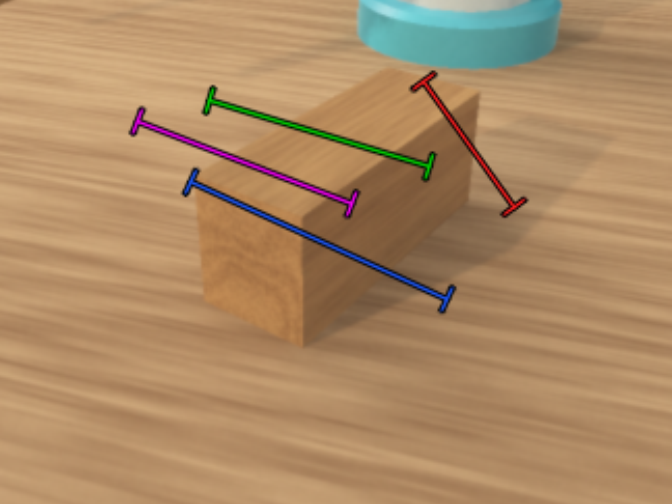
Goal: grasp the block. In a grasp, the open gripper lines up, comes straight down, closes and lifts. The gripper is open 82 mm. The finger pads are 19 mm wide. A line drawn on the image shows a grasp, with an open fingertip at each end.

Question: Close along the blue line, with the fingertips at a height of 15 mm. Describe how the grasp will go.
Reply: It's held firmly, and lifts cleanly.
